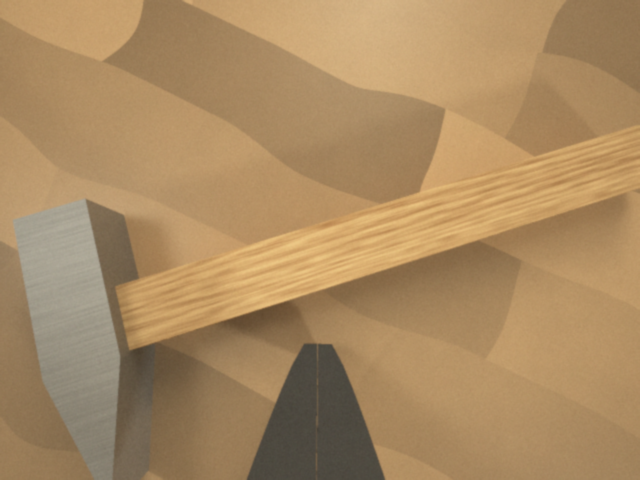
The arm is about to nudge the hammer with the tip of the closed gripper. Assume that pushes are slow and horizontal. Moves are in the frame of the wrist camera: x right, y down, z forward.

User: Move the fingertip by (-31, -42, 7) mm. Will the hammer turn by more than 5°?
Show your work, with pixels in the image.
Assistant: The push goes from (317, 352) to (235, 236).
In the image, it goes mostly up.
The center of mass is at (134, 307). Projected to the push's height, it's at (143, 307).
The push's line passes right of the center of mass.
Pushing up, right of the center of mass, turns it counterclockwise.
Answer: Yes
